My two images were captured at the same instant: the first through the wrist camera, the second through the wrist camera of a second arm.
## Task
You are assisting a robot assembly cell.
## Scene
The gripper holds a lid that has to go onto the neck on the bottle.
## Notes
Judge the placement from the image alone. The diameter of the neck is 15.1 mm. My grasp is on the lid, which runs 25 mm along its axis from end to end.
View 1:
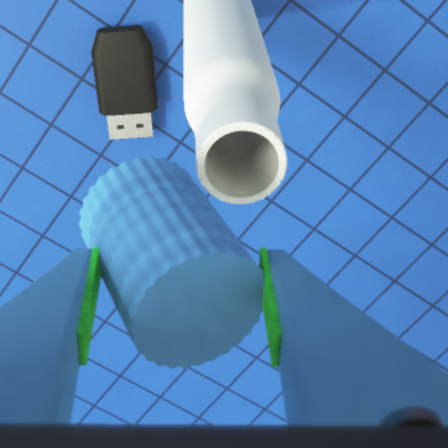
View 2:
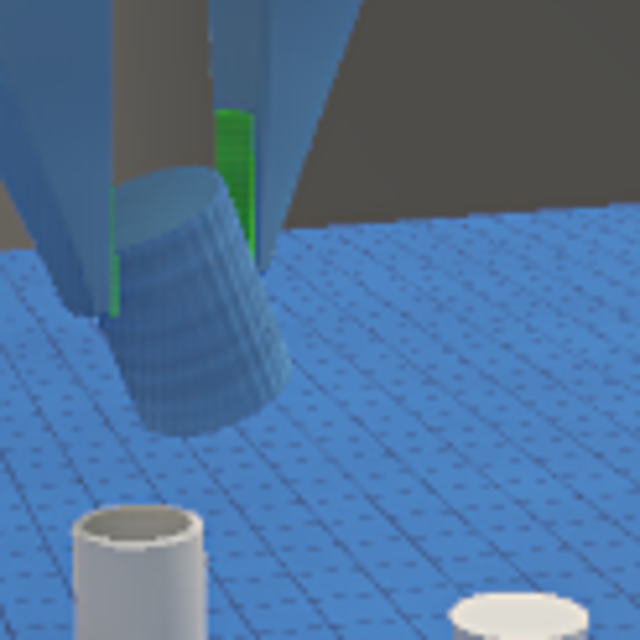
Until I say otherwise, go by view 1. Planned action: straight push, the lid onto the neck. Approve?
Not yet. Swing the lid's tail end 21° left and 6° towards the camera, pivoting on its leading end. Move the lid 17 mm right and 2 mm towards the camera. Then push it straight on.
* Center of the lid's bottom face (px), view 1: (139, 211)
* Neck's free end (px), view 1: (241, 165)
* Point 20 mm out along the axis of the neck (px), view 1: (251, 225)
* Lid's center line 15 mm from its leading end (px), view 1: (173, 268)
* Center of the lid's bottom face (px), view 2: (215, 391)
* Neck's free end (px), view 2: (137, 523)
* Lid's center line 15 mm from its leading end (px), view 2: (172, 283)
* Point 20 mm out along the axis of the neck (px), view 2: (131, 353)
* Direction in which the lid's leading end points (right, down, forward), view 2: [0.35, 0.80, 0.49]
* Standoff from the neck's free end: 12 mm
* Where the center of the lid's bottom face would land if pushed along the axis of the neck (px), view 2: (217, 485)
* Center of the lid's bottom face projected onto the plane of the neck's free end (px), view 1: (142, 177)
